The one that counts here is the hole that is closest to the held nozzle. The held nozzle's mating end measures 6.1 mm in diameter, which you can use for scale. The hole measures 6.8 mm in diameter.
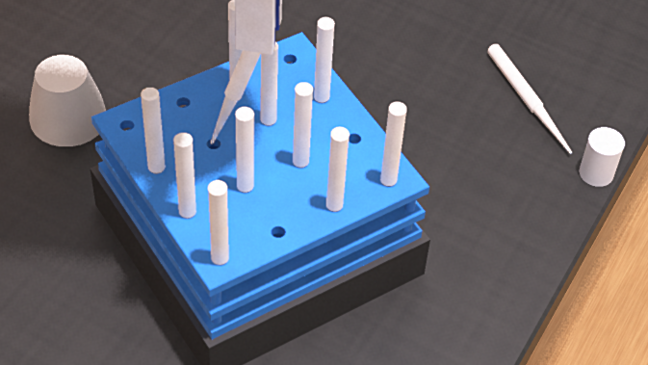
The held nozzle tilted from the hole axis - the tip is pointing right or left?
left

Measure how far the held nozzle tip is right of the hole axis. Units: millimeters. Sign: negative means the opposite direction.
-0.8

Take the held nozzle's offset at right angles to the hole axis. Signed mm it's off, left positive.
0.8 mm

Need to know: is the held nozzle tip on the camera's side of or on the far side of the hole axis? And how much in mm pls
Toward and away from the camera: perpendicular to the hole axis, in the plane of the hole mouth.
0.4 mm to the camera's side
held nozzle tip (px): [211, 142]
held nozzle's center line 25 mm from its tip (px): [226, 109]
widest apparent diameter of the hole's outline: 14 px
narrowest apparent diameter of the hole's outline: 11 px
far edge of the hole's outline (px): [213, 138]
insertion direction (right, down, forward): [-0.09, 0.59, 0.80]
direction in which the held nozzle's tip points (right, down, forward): [-0.37, 0.55, 0.75]
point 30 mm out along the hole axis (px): [212, 101]
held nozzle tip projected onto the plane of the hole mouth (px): [211, 144]
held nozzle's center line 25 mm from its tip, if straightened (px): [210, 107]
